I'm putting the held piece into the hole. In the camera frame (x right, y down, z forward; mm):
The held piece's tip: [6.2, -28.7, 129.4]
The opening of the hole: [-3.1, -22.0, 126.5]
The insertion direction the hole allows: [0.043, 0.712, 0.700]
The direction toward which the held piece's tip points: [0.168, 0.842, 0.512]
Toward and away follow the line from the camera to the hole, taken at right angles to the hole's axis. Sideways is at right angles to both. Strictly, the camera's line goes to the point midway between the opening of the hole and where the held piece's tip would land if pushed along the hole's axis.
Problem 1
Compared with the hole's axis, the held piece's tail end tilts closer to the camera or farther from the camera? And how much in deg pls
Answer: 13° farther
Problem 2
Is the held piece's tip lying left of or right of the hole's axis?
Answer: right
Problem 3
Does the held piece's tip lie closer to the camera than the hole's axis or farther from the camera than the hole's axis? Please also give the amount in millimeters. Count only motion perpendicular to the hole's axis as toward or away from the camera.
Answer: 6.7 mm farther
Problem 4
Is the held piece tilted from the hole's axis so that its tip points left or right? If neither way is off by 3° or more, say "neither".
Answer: right
